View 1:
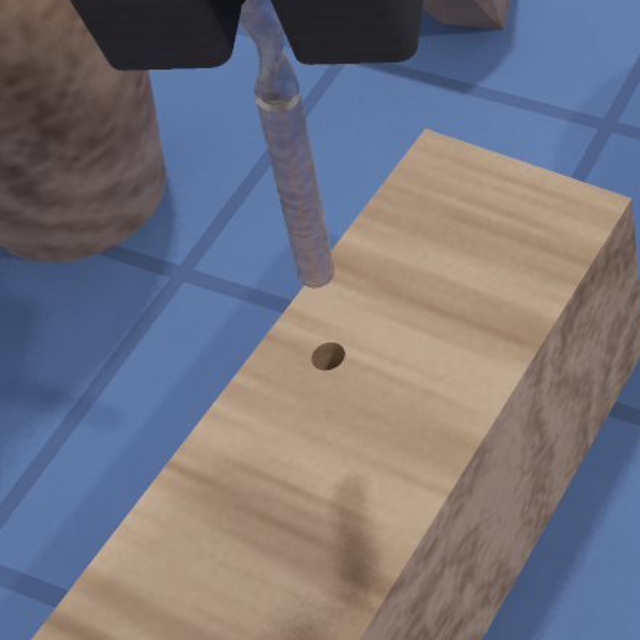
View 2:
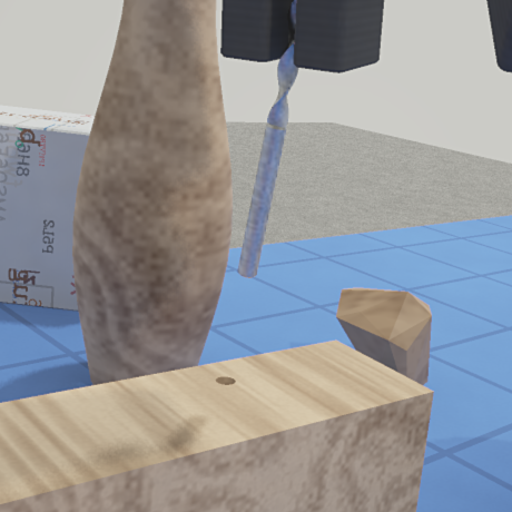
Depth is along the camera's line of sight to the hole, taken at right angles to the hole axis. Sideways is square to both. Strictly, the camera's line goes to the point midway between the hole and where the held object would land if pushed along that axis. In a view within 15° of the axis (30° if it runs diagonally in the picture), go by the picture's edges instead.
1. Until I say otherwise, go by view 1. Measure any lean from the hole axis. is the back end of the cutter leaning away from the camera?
no
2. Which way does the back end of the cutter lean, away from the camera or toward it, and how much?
Toward the camera, 8 degrees.
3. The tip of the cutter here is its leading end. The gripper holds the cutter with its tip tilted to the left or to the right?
The tip is tilted to the left.
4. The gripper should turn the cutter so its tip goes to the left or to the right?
So the tip goes to the right.
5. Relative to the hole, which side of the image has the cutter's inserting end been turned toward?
Left
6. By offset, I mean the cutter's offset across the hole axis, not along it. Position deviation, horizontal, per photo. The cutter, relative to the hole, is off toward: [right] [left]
Right
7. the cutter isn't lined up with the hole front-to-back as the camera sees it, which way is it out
forward, toward the camera
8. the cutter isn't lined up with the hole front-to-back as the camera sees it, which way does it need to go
back, away from the camera
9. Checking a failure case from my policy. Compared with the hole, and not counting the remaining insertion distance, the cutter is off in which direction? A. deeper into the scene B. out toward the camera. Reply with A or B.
B
